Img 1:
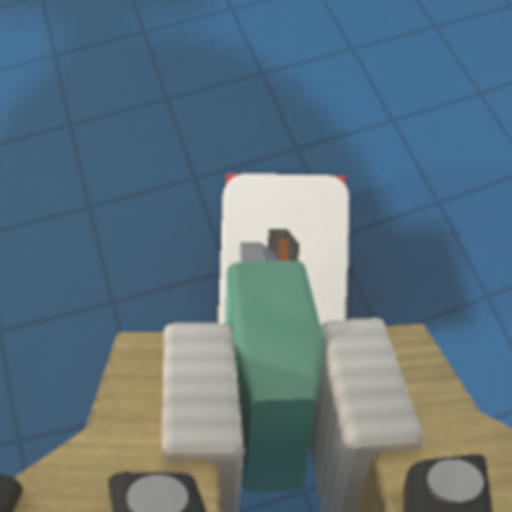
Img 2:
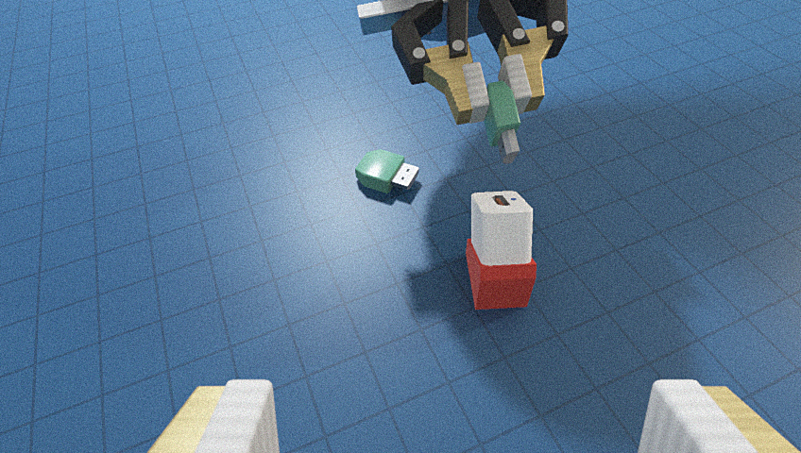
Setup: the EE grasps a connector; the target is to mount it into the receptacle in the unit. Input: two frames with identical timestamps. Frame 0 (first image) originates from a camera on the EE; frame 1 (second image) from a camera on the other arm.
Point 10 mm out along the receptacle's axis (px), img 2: (500, 175)
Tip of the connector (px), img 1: (255, 286)
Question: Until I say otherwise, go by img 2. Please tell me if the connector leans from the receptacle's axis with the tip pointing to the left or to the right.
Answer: Right
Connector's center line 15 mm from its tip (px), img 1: (266, 361)
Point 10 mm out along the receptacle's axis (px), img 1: (282, 281)
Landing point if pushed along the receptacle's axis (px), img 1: (258, 276)
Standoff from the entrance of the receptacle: 16.4 mm
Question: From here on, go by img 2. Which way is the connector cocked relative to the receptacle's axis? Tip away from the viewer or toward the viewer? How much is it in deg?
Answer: Toward, 28°
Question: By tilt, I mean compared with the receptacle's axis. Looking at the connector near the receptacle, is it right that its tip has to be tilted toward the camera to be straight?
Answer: No
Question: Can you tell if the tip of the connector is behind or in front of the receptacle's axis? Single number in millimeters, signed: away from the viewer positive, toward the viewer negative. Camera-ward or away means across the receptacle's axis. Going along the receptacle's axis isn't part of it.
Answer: +1.0
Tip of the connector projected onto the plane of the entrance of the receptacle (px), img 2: (509, 199)
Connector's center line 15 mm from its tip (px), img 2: (501, 121)
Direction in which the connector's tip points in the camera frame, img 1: [0.00, -0.35, 0.94]
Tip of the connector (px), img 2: (510, 158)
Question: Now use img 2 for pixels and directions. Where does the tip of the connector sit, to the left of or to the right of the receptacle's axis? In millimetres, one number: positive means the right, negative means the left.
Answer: +3.4
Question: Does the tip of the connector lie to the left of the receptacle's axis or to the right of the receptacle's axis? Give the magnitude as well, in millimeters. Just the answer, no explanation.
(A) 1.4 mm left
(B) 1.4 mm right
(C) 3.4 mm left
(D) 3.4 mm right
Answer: D
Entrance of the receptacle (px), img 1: (282, 275)
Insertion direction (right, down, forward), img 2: [0.05, 0.95, 0.31]
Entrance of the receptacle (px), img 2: (500, 200)
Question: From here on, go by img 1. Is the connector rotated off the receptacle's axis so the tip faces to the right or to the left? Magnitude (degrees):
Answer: Left, 6°
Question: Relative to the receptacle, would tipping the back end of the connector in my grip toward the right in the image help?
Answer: No
